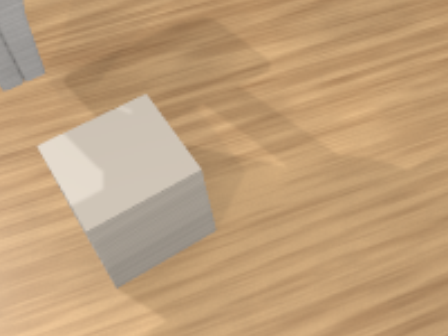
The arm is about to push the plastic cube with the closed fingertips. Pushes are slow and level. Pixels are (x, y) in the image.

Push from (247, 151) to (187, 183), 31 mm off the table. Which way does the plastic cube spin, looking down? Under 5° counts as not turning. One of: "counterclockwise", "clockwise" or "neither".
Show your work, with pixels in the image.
In the image, it goes mostly left.
The center of mass is at (131, 190). Projected to the push's height, it's at (124, 173).
The push's line passes below the center of mass.
Pushing left, below the center of mass, turns it clockwise.
Answer: clockwise
